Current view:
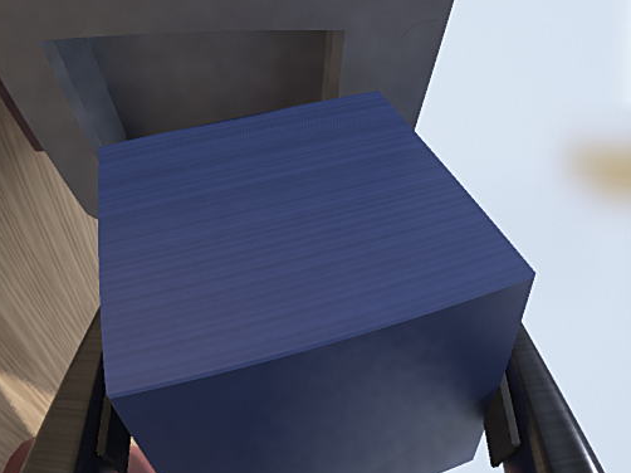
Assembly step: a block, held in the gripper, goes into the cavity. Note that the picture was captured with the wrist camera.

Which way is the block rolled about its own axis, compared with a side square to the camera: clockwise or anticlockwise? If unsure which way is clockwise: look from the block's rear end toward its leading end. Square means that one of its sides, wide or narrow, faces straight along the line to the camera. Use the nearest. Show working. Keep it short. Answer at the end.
Across its leading end, its midline runs from (133, 255) to (375, 198)
Square to the camera, that would run from (139, 269) to (374, 183)
So it's rolled about 9° clockwise
Final answer: Clockwise

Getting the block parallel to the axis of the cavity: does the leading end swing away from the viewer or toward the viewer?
Toward

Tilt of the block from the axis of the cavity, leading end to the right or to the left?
Left

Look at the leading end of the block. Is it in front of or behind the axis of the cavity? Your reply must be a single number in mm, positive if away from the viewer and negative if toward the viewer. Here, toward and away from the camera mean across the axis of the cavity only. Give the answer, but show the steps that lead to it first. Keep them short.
Leading end at (257, 226), cavity at (203, 124)
Gap along the axis ≈ 24.6 mm
Pushed straight in, it lands at (259, 129)
Its miss has a component of 2.0 px away from the viewer
Scale that way ≈ 2.49 px/mm
Offset = 2.0 / 2.49 = 0.8 mm
Final answer: 0.8

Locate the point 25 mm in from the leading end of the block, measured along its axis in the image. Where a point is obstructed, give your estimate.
(289, 312)

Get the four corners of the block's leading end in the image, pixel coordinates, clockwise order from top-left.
(98, 146), (378, 89), (373, 281), (163, 336)

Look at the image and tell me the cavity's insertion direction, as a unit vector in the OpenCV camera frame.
[-0.06, -0.87, 0.49]

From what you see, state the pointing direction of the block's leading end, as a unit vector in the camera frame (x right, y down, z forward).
[-0.35, -0.55, 0.76]

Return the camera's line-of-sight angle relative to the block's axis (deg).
41

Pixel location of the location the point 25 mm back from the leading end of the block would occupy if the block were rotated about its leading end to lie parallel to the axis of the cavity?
(257, 343)

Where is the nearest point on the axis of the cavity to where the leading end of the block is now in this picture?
(196, 222)
